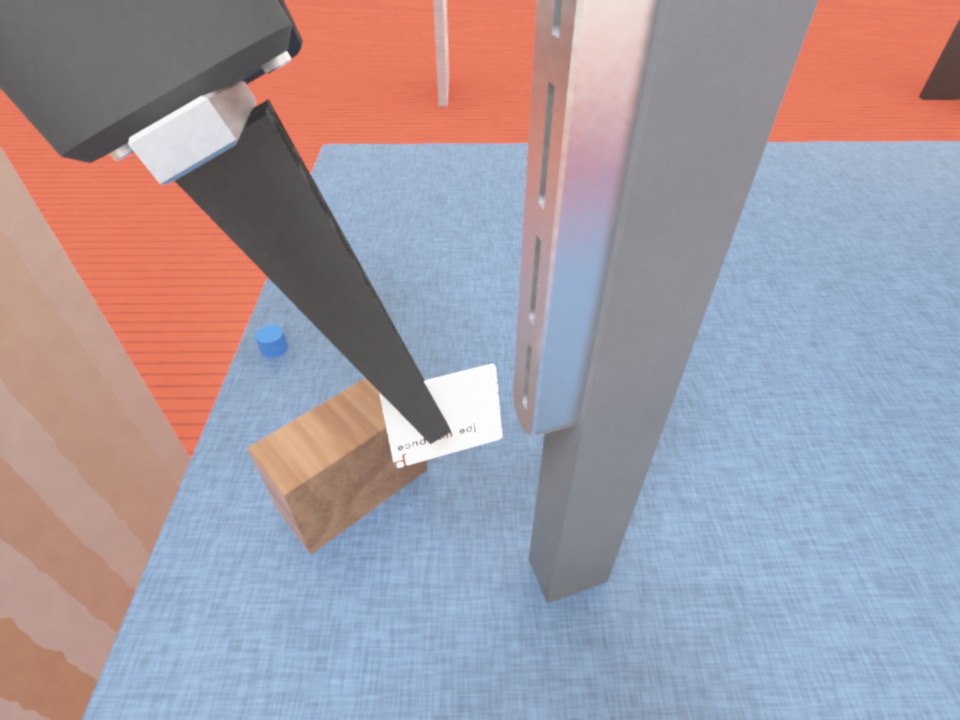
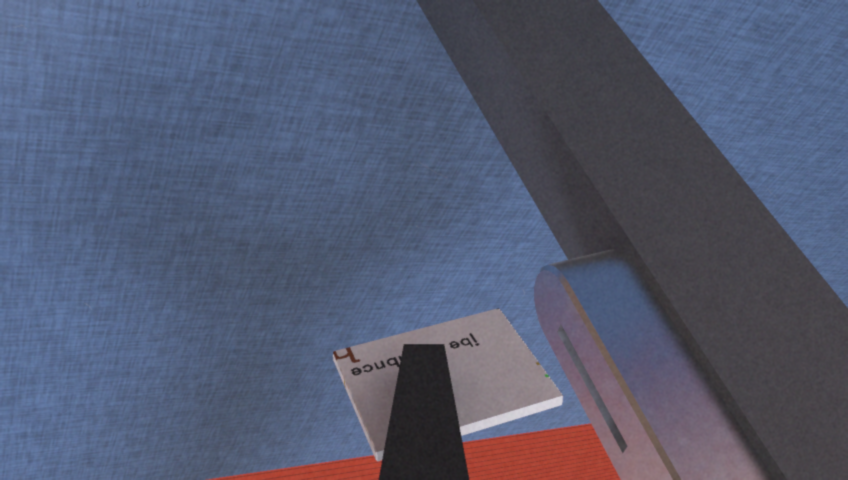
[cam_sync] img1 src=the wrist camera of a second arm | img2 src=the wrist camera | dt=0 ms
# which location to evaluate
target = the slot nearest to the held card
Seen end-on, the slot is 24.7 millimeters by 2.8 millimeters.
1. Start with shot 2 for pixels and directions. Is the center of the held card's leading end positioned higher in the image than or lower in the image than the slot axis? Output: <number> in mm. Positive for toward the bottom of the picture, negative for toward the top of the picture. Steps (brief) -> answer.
Leading end at [529, 353], slot at [590, 385]
Gap along the axis ≈ 8.0 mm
Pushed straight in, it lands at [569, 342]
Its miss has a component of 47.5 px toward the top of the picture
Scale that way ≈ 5.85 px/mm
Offset = 47.5 / 5.85 = 8.1 mm
Answer: -8.1
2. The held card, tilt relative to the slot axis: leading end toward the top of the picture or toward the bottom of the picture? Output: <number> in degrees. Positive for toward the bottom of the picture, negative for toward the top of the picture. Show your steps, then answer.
Leading end at [529, 353]
30 mm back along its center line: [364, 399]
If it were straight, that would be at [364, 398]
The difference has a component of 1.7 px toward the bottom of the picture
At about 6.21 px/mm, that's 1.7 / 6.21 = 0.3 mm
Its tail end leans asin(0.3 / 30) = 1° that way, so its leading end points toward the top of the picture
Answer: -1
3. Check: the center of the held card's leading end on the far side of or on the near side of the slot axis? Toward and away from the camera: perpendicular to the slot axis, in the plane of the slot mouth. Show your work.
Shot 2: leading end at [529, 353], slot at [590, 385]
Shot 1: leading end at [498, 402], slot at [526, 377]
Let g be the gap along the axis, d the offset away from shot 2's camera, and s the offset downward in shot 2
s ≈ -8.1 mm
In shot 2 it looks 8.3 mm out along the axis: 0.9 g + 0.43 d + 0.01 s = 8.3
In shot 1 it looks 4.8 mm across the axis (down is positive): 0.96 d - 0.27 s = 4.8
Solving: g = 8.0 mm, d = 2.7 mm
Answer: far side
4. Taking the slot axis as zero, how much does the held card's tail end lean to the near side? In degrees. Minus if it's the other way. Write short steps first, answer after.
If it were straight, the held card would be seen about 68° from end-on
It's seen about 68° from end-on
Its tail end leans 68 - 68 = 0°
Answer: 0
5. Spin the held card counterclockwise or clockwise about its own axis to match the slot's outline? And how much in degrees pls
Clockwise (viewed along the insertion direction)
17 deg clockwise
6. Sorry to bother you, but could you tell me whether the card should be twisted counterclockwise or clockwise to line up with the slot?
Clockwise
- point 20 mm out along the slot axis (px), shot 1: [457, 394]
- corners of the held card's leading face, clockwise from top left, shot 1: [493, 363], [495, 367], [502, 438], [499, 434]
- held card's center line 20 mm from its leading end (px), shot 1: [430, 420]
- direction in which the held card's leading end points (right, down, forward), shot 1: [0.94, -0.23, 0.24]
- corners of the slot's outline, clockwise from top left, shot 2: [560, 323], [627, 446], [622, 453], [557, 331]
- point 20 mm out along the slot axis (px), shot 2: [484, 416]
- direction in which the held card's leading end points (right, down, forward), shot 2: [0.93, -0.21, 0.29]
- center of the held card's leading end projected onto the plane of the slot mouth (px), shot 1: [523, 395]
